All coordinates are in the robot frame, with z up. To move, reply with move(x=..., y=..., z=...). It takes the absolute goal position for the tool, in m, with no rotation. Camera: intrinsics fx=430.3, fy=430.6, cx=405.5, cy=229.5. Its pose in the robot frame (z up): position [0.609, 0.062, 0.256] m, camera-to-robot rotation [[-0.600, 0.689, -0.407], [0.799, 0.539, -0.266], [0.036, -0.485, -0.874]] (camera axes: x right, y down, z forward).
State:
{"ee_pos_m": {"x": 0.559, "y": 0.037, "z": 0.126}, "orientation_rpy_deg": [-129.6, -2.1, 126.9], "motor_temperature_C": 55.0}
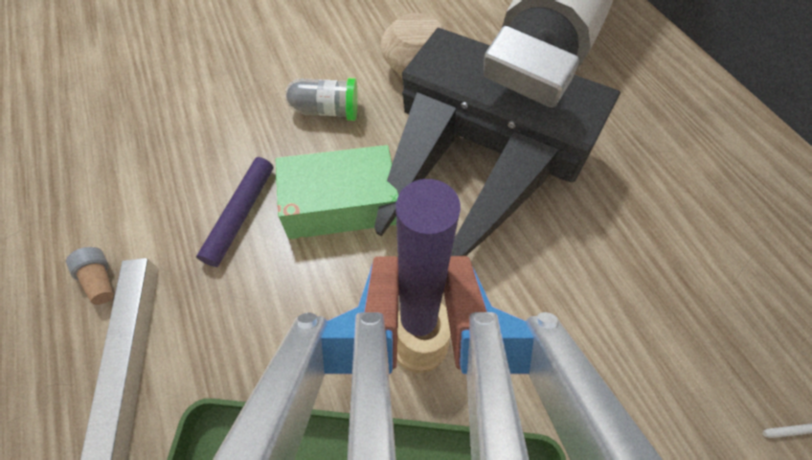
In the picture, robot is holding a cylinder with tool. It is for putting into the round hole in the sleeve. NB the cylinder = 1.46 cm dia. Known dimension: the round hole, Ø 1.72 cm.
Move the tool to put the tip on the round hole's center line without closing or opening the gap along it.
move(x=0.544, y=0.034, z=0.126)
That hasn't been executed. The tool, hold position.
move(x=0.559, y=0.037, z=0.126)
